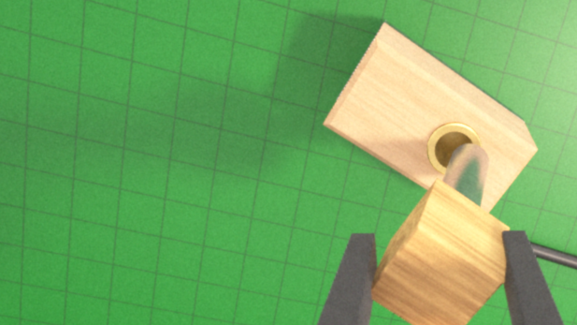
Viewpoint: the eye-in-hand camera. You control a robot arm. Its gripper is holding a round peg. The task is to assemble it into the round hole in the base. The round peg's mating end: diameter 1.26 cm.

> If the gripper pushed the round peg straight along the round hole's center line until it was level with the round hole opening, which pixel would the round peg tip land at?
(470, 158)
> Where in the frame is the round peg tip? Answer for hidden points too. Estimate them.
(470, 160)
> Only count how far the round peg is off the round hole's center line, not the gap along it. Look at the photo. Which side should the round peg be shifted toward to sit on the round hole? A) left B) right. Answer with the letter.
A
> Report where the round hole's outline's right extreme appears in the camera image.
(474, 148)
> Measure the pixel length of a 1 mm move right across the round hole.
3.1
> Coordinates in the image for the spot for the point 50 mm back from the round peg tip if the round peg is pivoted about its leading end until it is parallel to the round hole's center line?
(481, 227)
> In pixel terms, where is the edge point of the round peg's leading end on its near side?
(468, 147)
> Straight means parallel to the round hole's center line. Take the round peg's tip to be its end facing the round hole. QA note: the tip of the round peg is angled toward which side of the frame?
Right
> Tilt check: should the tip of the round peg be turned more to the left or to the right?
left
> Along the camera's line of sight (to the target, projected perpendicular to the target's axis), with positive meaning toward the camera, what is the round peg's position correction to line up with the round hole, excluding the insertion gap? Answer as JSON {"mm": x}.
{"mm": 3.2}
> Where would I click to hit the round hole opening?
(454, 151)
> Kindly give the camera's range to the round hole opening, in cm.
19.4 cm
